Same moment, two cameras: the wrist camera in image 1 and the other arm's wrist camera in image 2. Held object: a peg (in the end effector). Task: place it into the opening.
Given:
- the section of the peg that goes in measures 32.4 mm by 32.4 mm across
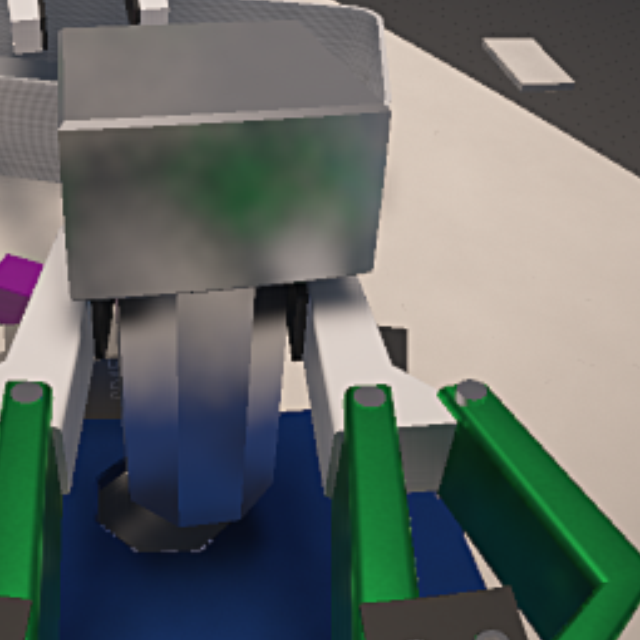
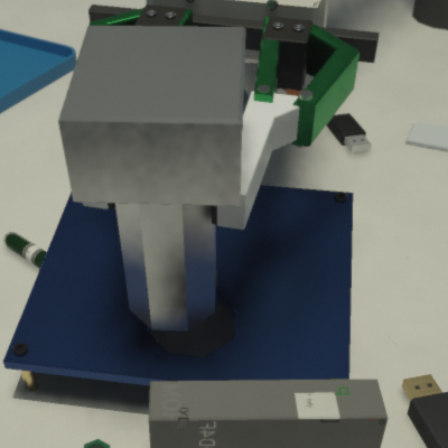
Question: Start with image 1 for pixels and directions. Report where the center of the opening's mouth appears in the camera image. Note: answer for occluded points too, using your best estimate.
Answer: (165, 497)

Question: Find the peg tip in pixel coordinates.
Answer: (197, 471)

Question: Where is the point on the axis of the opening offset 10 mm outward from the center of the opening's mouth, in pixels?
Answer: (164, 470)

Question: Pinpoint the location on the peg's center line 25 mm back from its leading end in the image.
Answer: (198, 395)

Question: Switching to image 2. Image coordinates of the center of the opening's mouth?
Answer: (192, 320)

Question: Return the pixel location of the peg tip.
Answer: (173, 297)

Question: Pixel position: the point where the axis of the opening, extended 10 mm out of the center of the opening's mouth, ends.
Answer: (192, 304)

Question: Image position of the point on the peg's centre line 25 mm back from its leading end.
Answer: (170, 251)

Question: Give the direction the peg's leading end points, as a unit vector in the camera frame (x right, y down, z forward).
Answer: [0.03, 0.67, 0.74]

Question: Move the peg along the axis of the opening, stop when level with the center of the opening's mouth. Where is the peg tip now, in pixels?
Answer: (174, 315)

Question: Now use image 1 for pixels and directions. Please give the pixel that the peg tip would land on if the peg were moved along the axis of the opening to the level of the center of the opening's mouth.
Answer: (197, 500)

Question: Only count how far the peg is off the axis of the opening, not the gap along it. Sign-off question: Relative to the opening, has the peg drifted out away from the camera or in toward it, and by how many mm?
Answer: In toward the camera, 1.1 mm

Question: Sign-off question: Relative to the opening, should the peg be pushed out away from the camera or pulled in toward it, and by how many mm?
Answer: Out away from the camera, 1.1 mm

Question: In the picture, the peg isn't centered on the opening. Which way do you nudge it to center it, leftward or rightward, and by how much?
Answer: Leftward, 7.5 mm

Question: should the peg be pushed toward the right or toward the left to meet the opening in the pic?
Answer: toward the left

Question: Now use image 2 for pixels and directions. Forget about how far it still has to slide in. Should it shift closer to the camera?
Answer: Yes

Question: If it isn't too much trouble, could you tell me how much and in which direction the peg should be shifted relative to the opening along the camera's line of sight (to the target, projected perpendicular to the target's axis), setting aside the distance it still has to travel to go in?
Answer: 3.0 mm toward the camera
